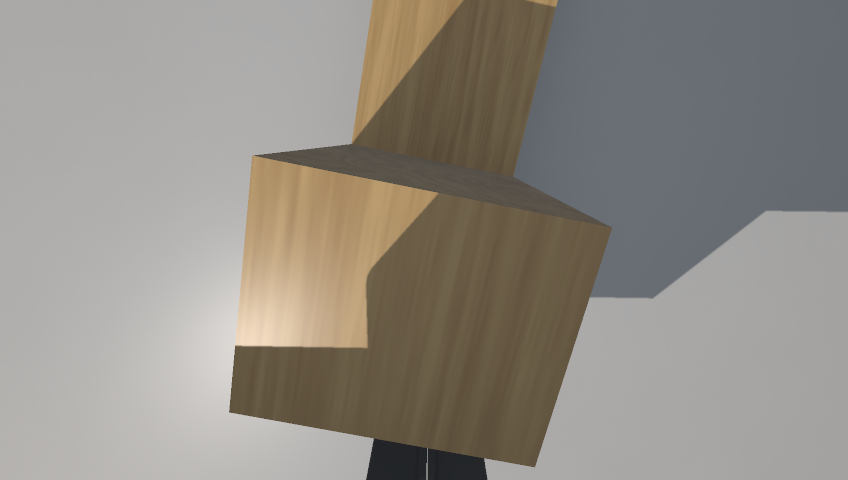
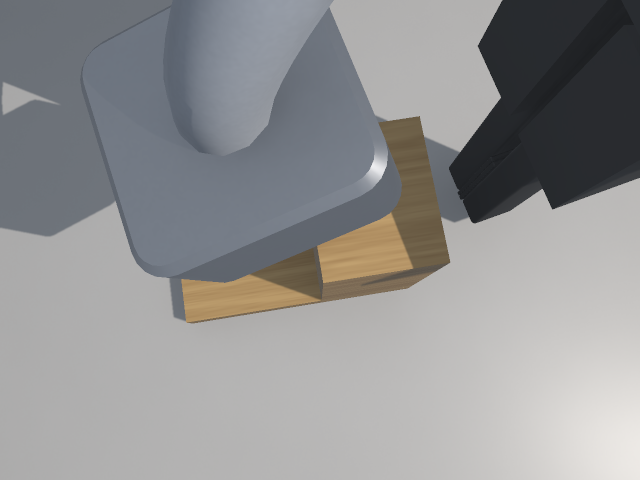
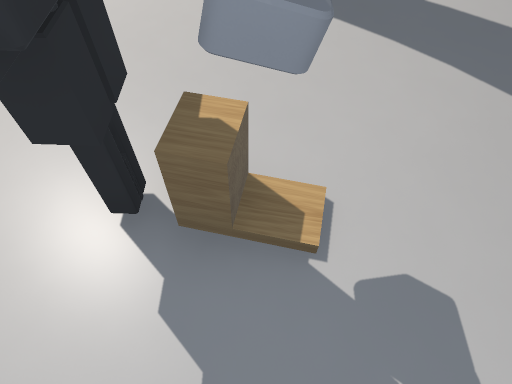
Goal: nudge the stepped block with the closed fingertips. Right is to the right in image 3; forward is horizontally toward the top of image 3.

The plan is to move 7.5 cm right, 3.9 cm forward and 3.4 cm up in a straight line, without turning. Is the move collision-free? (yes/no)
no
